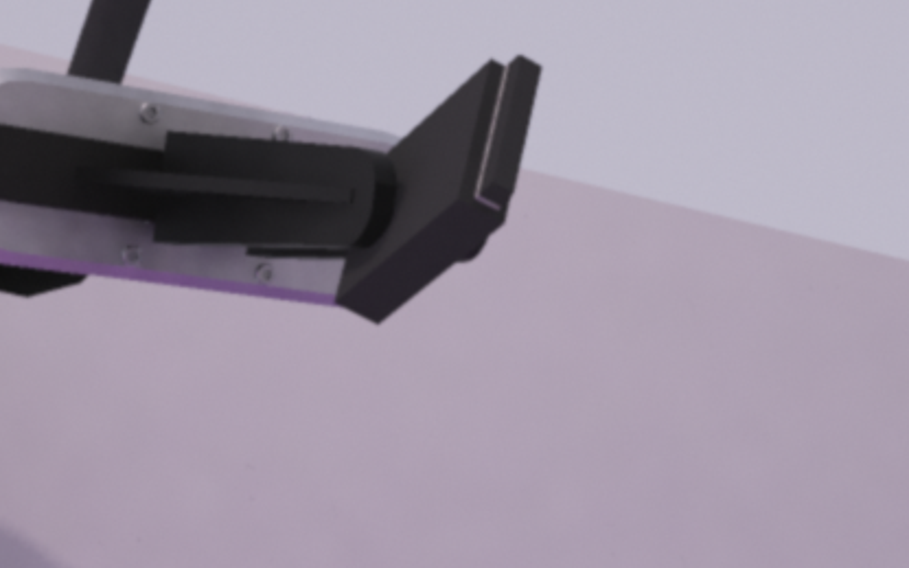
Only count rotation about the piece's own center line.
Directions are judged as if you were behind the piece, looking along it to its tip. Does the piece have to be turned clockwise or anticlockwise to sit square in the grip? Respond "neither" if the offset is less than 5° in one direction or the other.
Clockwise
